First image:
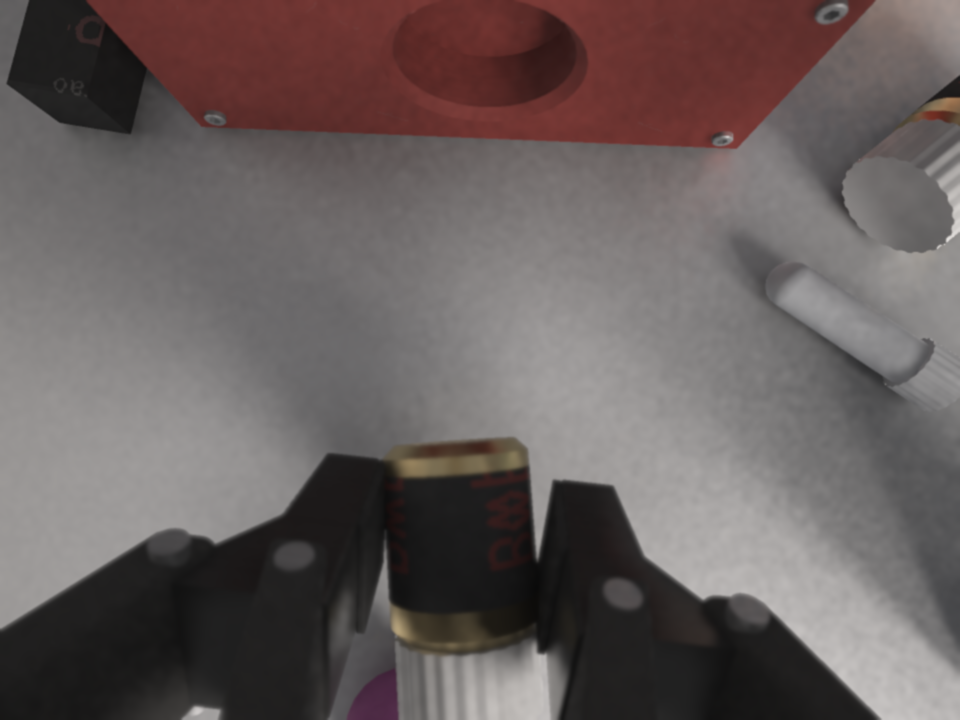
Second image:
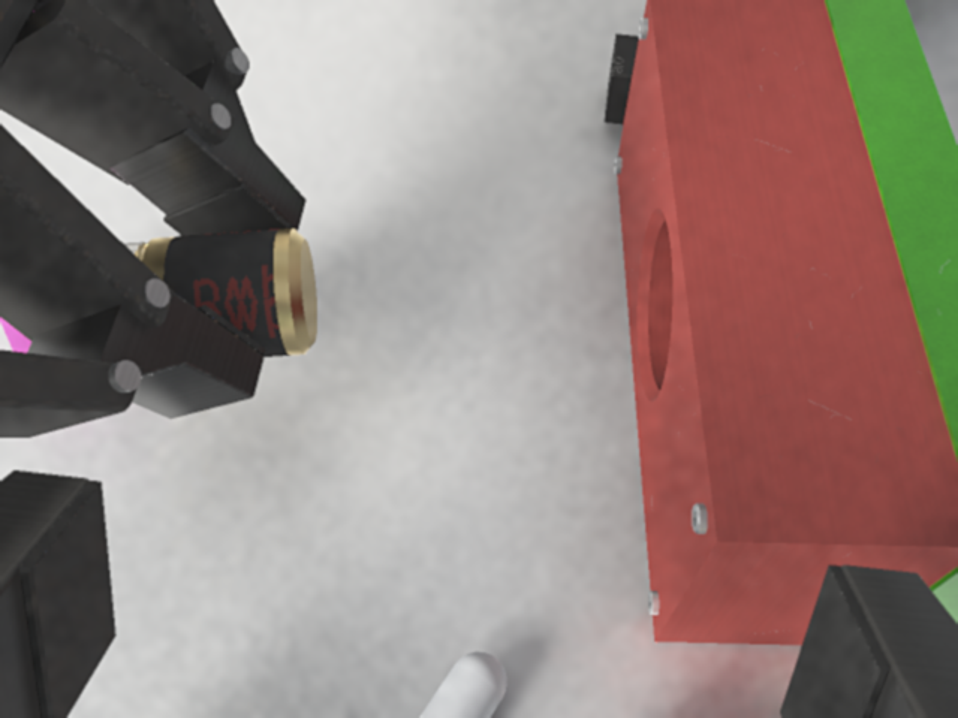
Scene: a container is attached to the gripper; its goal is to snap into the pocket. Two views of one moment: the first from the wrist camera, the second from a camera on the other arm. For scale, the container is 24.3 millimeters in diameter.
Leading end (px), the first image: [454, 441]
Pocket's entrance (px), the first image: [484, 69]
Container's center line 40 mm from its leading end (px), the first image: [470, 692]
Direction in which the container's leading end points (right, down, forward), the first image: [-0.07, -0.99, 0.11]
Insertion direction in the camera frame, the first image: [0.04, -0.99, 0.11]
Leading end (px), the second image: [309, 291]
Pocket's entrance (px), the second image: [653, 305]
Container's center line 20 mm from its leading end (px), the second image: [205, 298]
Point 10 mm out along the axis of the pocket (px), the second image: [600, 304]
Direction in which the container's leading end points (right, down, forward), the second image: [1.00, -0.07, 0.04]
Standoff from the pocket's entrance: 66.0 mm
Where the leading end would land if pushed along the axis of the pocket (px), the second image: [651, 298]
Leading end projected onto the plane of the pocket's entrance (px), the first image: [470, 71]
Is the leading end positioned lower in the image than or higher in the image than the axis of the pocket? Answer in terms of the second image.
Higher
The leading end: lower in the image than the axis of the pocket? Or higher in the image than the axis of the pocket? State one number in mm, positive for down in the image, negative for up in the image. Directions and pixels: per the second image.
-1.5
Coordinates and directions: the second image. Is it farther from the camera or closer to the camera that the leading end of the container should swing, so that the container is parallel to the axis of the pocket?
Closer
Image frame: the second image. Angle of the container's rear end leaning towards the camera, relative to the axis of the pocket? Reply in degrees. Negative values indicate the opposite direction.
4
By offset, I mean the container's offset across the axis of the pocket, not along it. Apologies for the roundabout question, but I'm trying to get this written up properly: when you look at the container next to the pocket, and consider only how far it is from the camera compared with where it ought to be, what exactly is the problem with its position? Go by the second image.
It's too far from the camera
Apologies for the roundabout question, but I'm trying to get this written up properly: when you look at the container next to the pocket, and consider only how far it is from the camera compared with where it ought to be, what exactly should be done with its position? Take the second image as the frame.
Move it closer to the camera
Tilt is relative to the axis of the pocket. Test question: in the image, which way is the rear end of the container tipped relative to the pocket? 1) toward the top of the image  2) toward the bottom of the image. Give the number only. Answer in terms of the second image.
2
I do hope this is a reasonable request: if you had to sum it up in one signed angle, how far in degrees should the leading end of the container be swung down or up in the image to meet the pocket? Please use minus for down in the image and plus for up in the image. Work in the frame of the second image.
-5°
